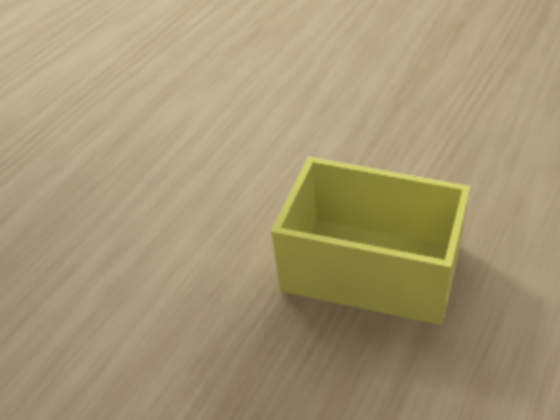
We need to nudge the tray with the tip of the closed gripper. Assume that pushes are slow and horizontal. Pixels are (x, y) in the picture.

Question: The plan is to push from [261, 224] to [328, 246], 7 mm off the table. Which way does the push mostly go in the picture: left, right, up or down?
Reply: right

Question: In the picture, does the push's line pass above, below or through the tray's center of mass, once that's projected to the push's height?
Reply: Through it

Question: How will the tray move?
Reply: It slides along with almost no turn.
